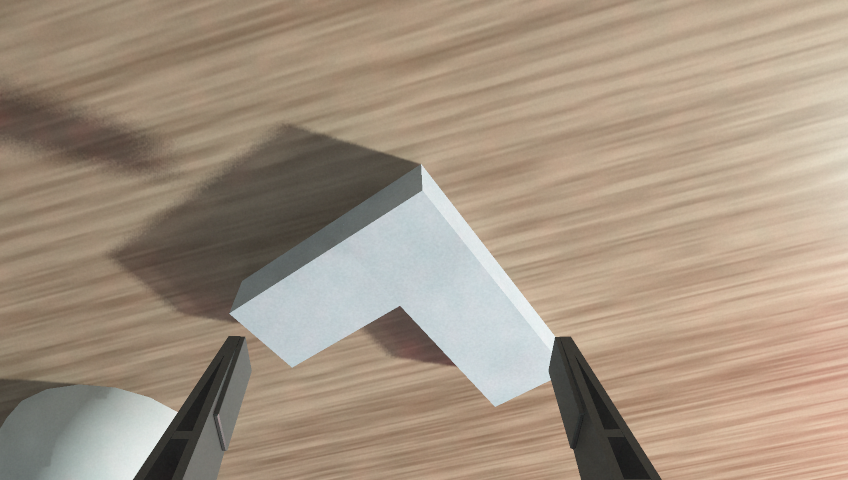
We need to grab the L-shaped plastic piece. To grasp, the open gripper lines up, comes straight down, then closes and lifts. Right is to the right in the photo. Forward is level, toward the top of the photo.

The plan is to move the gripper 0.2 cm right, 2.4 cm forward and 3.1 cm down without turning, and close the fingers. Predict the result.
It slips out as the fingers close.

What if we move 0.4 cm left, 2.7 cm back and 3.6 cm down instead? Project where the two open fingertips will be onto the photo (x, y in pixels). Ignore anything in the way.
[276, 336] and [499, 336]

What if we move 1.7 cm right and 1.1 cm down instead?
[334, 317] and [613, 318]

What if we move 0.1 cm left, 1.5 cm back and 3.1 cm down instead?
[280, 313] and [518, 314]

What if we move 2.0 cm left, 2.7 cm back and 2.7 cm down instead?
[212, 358] and [448, 358]

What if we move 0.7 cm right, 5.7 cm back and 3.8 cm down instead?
[326, 399] and [528, 399]

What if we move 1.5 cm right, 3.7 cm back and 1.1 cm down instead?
[336, 425] and [580, 424]
